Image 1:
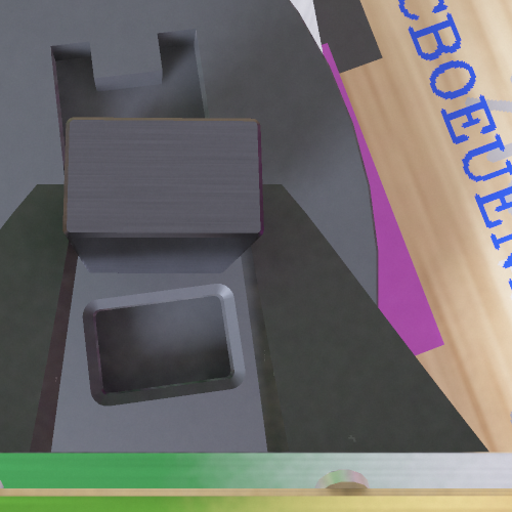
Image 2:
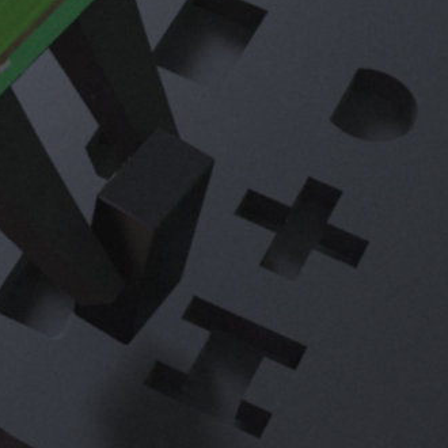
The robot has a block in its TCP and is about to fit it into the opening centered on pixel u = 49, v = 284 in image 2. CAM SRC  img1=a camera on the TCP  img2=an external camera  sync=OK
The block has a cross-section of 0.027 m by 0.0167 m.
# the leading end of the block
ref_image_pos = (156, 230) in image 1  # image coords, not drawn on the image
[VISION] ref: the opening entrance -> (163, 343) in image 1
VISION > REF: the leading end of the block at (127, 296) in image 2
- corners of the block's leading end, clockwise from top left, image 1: (91, 191), (221, 192), (222, 270), (89, 270)
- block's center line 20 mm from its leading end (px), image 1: (158, 212)
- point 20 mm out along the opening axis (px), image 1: (164, 344)
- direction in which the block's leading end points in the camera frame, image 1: [-0.03, 0.23, 0.97]
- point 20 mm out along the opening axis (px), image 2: (57, 236)
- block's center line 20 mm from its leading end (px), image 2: (139, 248)
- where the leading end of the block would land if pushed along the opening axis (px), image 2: (121, 321)
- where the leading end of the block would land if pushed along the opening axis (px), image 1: (155, 238)
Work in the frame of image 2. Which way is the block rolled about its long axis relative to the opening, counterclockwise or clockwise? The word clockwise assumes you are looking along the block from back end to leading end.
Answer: clockwise
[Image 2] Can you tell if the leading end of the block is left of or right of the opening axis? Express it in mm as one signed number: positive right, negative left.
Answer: 20
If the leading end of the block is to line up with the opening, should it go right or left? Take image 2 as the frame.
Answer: left
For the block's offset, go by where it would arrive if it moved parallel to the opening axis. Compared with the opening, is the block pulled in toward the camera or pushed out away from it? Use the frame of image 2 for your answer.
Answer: Pulled in
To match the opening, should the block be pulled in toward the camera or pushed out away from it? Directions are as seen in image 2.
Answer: Pushed out
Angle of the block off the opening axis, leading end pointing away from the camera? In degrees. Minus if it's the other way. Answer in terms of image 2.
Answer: 1
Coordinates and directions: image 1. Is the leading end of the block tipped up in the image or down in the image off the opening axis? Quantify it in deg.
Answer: 1 degree down
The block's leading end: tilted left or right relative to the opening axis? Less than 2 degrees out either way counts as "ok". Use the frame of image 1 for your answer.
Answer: ok
